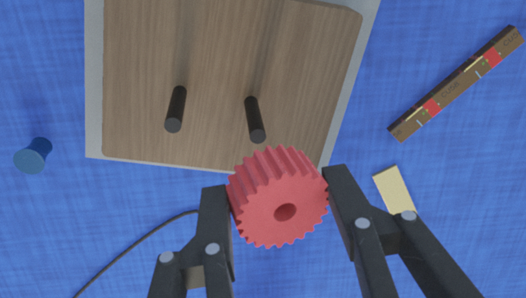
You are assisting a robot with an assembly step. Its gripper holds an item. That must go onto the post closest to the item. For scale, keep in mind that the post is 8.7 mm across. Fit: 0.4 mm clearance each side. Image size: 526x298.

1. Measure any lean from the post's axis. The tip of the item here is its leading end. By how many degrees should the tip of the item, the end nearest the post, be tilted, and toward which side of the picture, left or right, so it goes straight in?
11° to the right
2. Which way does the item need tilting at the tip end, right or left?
Right
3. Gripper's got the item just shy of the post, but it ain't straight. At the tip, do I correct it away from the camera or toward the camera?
Away
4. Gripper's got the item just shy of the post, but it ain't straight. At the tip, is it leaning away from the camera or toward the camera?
Toward
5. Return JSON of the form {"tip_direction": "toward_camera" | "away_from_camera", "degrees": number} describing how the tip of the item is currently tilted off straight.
{"tip_direction": "toward_camera", "degrees": 8}
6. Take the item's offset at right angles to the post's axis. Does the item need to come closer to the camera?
No.
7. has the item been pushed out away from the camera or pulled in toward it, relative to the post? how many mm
pulled in toward the camera, 0.9 mm
